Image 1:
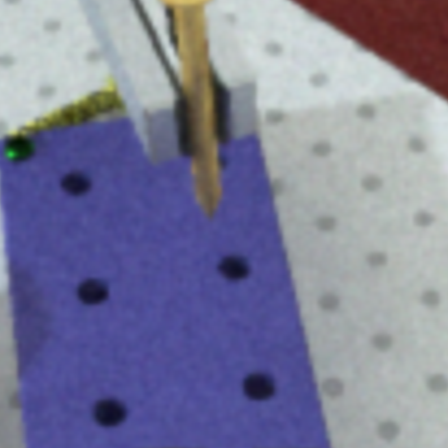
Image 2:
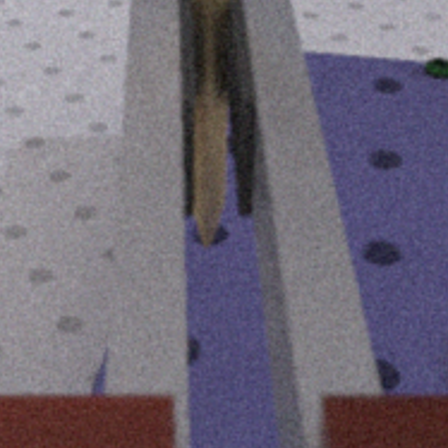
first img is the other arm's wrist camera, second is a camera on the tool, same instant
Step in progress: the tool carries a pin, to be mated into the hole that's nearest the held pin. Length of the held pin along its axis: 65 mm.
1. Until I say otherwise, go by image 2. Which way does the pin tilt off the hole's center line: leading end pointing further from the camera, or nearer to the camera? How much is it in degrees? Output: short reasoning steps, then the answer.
Leading end at [207, 246]
30 mm back along its center line: [209, 56]
If it were straight, that would be at [210, 60]
The difference has a component of 4.2 px further from the camera
At about 3.5 px/mm, that's 4.2 / 3.5 = 1.2 mm
Its rear end leans asin(1.2 / 30) = 2° that way, so its leading end points nearer to the camera
Answer: nearer, 2°
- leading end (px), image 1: [210, 218]
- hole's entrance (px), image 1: [235, 267]
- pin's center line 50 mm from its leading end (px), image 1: [193, 42]
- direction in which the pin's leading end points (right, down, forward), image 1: [0.02, 0.58, 0.82]
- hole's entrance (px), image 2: [178, 349]
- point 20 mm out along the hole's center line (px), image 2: [179, 237]
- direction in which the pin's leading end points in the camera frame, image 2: [0.00, 0.93, 0.36]
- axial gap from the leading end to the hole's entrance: 18.3 mm
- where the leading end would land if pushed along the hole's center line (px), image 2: [205, 348]
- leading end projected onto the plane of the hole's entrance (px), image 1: [217, 274]
